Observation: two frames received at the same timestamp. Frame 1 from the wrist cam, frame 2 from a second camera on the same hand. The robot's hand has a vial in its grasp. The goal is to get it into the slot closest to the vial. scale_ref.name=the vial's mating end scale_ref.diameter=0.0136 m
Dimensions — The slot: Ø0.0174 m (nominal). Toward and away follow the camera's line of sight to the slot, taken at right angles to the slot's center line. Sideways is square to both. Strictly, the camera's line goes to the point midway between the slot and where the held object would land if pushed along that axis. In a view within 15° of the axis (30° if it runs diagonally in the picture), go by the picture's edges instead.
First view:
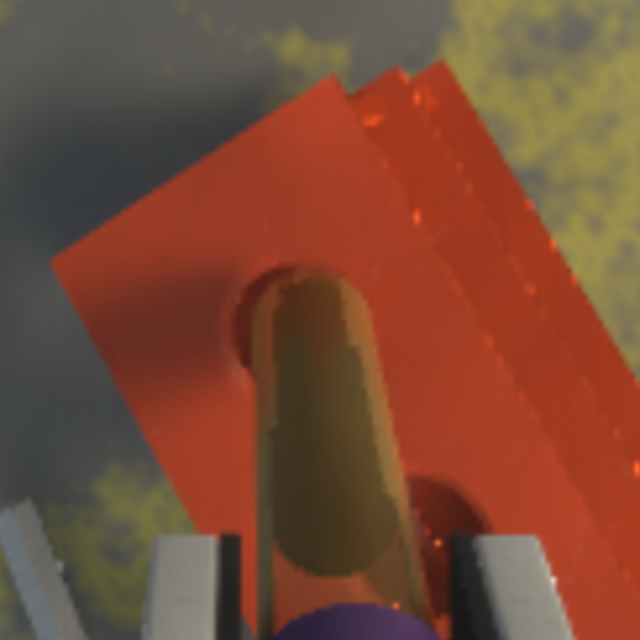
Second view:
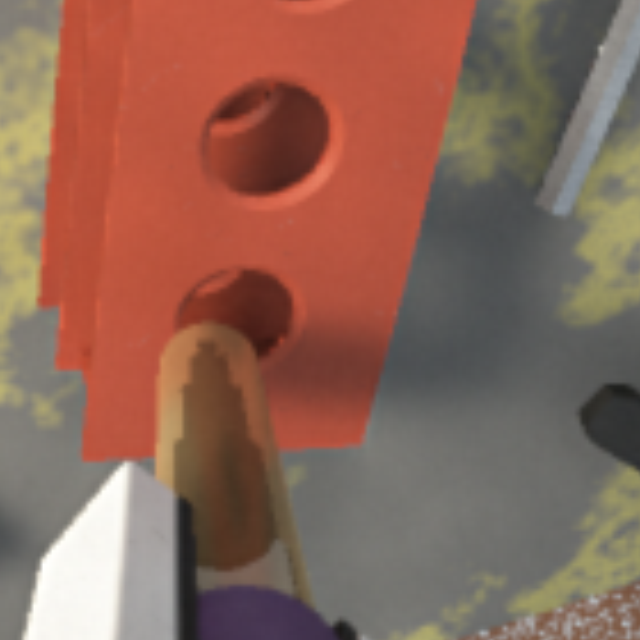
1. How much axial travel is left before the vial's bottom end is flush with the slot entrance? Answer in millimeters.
11.0 mm

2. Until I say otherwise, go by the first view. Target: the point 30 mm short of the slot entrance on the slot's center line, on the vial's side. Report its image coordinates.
(189, 384)

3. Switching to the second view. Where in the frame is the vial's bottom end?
(208, 369)

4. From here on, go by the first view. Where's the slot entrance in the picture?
(294, 336)

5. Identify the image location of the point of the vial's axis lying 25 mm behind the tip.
(319, 401)

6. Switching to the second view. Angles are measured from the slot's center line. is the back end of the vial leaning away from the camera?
no

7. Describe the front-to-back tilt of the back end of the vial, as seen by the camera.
Leaning toward the camera

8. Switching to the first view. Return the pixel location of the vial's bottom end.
(311, 323)

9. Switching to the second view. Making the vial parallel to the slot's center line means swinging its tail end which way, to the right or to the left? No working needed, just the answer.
Right

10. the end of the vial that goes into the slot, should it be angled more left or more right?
left

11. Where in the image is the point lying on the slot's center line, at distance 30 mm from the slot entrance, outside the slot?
(303, 455)

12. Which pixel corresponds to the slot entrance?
(239, 324)

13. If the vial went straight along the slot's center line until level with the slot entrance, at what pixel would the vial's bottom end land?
(188, 324)

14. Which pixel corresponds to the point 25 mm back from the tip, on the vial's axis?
(214, 426)

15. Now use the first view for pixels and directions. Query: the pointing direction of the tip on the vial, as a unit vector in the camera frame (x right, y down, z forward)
[0.00, -0.20, 0.98]

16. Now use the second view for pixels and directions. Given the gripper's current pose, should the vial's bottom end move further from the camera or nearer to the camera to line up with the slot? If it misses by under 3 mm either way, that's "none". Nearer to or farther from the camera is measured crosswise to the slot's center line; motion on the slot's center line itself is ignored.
Further

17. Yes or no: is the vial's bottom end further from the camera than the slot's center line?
No

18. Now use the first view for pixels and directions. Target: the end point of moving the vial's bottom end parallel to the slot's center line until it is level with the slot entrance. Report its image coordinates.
(345, 308)

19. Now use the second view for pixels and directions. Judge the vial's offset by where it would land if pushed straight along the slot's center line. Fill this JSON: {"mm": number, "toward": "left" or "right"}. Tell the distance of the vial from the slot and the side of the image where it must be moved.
{"mm": 6.6, "toward": "right"}

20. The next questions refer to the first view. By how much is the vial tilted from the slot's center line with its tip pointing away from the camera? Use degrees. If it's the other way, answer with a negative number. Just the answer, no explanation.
+18

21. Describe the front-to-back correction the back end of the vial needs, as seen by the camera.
Leaning away from the camera
